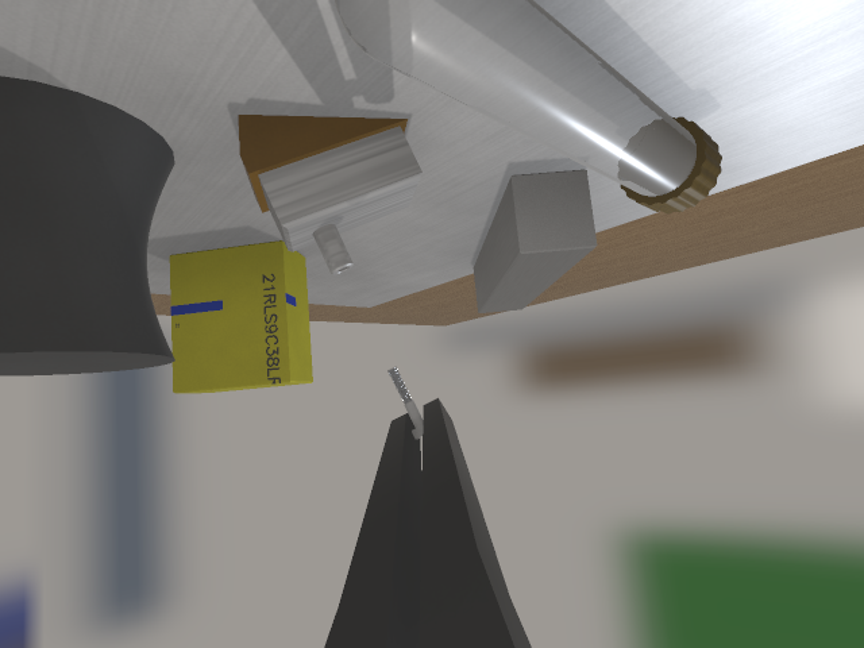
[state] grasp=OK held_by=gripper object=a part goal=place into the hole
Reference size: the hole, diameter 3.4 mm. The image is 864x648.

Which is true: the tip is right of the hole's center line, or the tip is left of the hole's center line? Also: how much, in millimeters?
0.6 mm right
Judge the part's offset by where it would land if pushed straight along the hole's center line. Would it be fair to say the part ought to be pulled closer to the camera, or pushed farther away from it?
pulled
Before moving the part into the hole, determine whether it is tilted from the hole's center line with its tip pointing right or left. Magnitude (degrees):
1° left
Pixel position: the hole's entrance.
(343, 270)
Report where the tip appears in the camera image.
(391, 368)
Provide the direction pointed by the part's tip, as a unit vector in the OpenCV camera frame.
[-0.45, -0.88, 0.14]
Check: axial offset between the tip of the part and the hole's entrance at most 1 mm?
No
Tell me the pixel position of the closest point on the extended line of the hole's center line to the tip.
(389, 369)
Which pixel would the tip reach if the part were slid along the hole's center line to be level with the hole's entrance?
(346, 271)
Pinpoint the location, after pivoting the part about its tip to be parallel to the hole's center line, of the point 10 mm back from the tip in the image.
(407, 400)
